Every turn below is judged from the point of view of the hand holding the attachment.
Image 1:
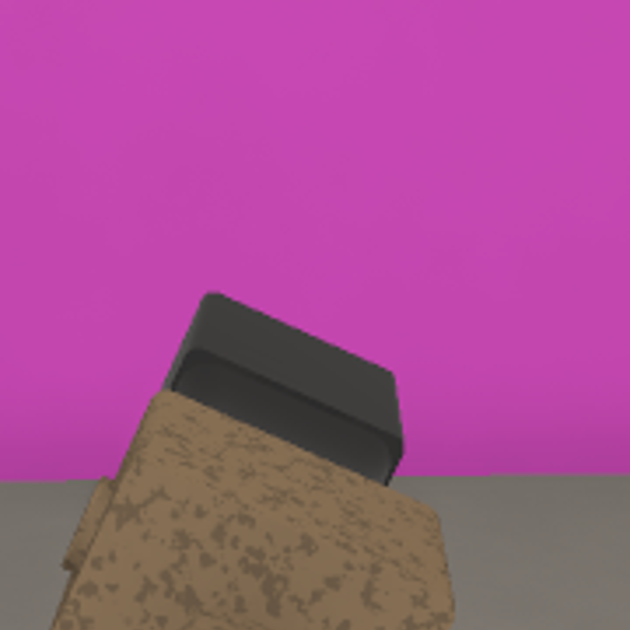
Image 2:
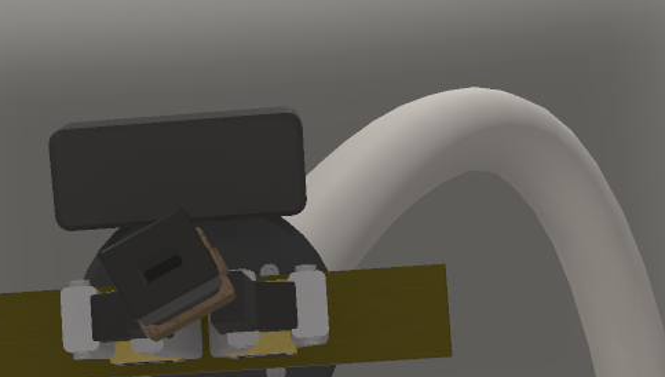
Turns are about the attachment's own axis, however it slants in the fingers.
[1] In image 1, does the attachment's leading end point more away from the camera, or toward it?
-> Away

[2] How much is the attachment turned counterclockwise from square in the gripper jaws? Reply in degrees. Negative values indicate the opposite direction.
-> -25

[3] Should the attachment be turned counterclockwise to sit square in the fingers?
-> Yes
